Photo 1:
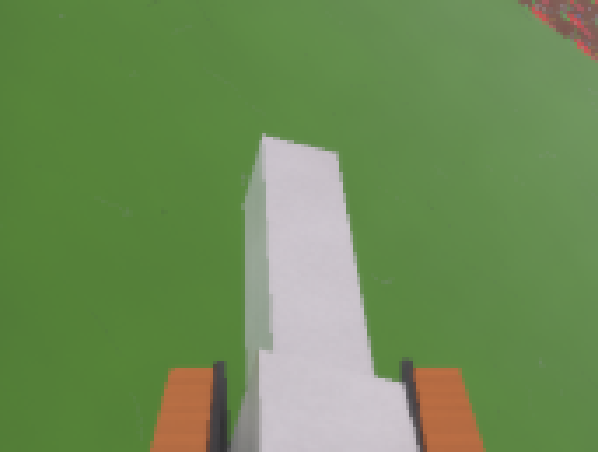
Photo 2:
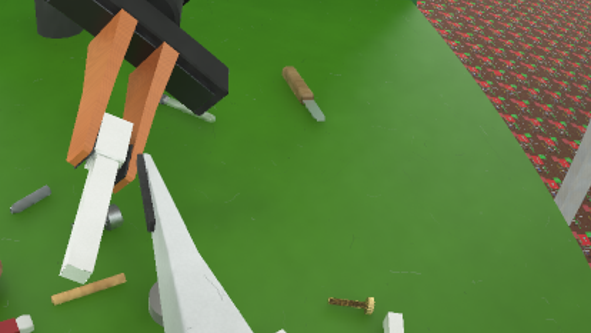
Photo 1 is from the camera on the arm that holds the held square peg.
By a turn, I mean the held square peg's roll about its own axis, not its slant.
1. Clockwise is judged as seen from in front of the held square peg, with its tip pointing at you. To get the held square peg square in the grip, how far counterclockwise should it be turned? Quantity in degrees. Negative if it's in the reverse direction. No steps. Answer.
-17

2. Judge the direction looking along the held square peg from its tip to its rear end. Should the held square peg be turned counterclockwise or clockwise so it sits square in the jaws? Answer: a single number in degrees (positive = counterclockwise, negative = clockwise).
-17

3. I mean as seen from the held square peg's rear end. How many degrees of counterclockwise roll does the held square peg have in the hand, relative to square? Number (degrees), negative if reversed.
-17

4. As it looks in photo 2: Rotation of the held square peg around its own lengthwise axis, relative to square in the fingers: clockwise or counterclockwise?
counterclockwise
